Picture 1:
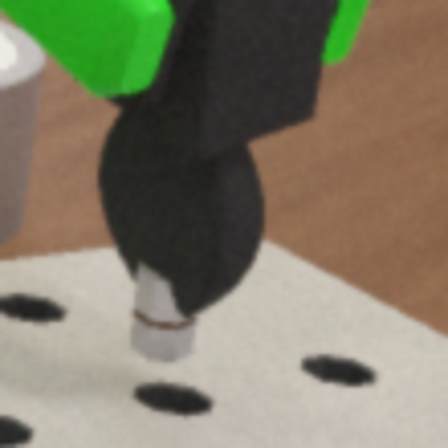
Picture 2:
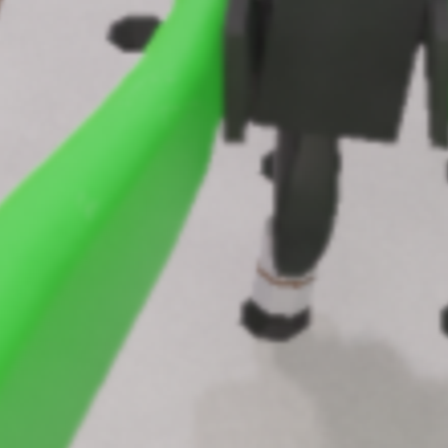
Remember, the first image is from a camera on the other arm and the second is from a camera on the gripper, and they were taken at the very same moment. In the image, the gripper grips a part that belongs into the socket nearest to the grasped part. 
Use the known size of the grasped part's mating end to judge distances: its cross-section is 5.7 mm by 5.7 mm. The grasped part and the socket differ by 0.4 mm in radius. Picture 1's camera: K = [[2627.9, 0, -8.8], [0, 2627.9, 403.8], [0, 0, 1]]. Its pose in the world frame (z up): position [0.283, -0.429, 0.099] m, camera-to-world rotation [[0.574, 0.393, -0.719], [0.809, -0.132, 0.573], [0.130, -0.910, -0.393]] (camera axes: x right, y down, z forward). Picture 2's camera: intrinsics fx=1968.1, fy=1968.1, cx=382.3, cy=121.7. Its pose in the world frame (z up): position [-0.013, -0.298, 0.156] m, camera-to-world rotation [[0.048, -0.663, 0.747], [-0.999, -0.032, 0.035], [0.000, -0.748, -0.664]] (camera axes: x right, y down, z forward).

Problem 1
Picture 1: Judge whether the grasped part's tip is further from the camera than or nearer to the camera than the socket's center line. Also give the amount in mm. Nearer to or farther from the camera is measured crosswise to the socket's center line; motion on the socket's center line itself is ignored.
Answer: 1 mm further

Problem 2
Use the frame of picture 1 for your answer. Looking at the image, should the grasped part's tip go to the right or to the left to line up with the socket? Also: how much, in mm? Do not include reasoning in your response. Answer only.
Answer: 2 mm right

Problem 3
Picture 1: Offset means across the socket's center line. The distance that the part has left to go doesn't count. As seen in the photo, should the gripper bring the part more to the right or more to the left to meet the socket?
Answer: It should bring it more to the right.

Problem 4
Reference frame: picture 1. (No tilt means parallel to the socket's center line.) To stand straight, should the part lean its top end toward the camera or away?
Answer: away

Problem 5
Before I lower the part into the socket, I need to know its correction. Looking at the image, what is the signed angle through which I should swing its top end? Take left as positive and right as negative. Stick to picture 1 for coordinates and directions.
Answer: -2°

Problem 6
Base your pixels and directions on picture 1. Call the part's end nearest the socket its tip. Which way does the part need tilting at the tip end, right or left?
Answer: Left
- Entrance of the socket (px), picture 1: (173, 398)
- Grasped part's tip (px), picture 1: (161, 344)
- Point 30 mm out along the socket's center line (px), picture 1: (228, 78)
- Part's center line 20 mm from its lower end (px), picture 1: (185, 150)
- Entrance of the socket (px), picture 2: (275, 314)
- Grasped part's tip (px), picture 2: (280, 296)
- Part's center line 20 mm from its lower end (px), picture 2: (313, 131)
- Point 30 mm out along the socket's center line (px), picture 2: (263, 89)
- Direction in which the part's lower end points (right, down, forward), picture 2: [-0.18, 0.82, 0.55]
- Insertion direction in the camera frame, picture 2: [0.00, 0.75, 0.66]
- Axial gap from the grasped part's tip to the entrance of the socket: 5 mm
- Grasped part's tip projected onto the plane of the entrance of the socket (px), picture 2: (282, 328)
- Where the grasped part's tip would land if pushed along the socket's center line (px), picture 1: (153, 391)
